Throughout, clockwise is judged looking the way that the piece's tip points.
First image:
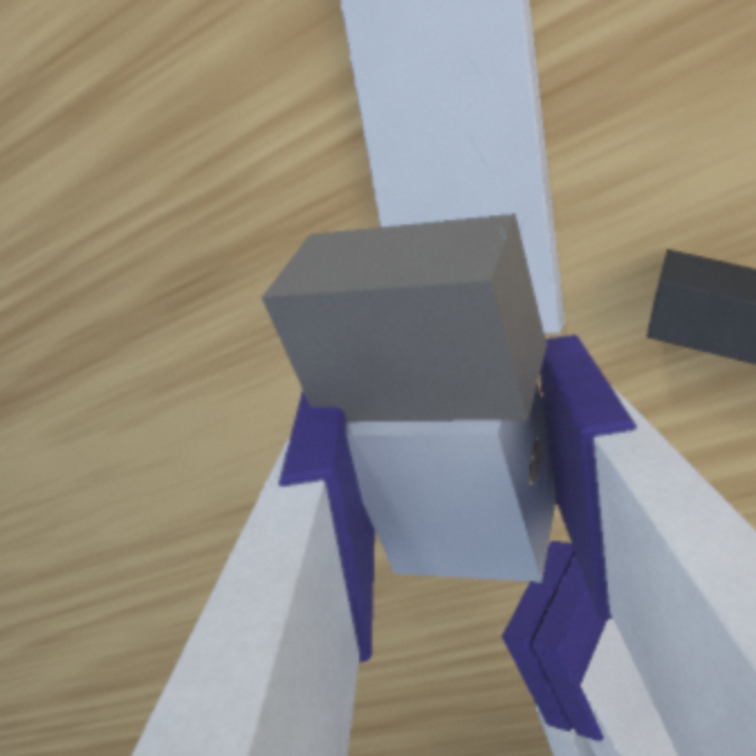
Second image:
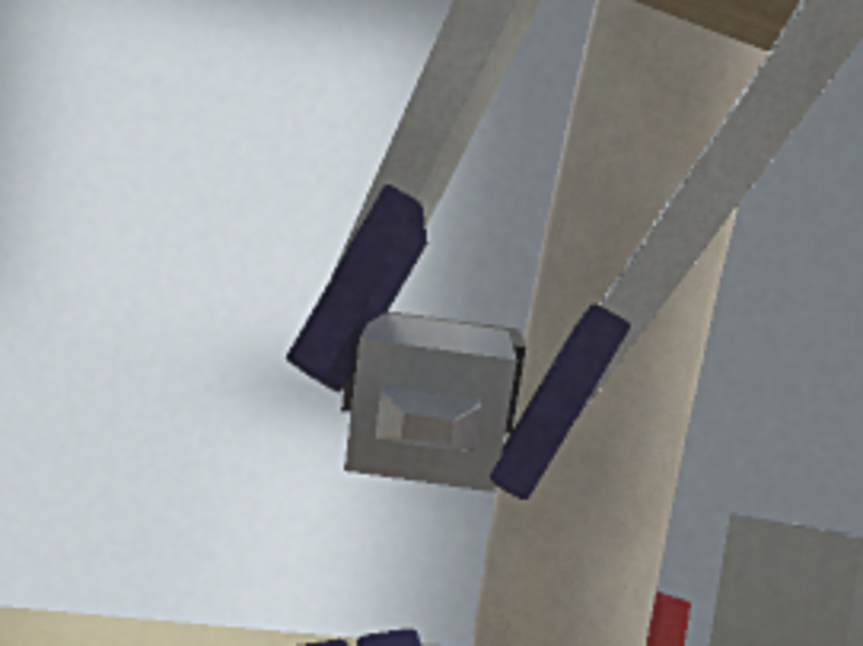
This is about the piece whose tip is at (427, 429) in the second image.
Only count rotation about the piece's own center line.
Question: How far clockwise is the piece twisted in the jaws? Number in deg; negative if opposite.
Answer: 21
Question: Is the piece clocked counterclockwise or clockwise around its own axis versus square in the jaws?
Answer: clockwise
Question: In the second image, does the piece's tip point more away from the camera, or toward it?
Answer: toward
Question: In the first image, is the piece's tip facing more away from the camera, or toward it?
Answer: away
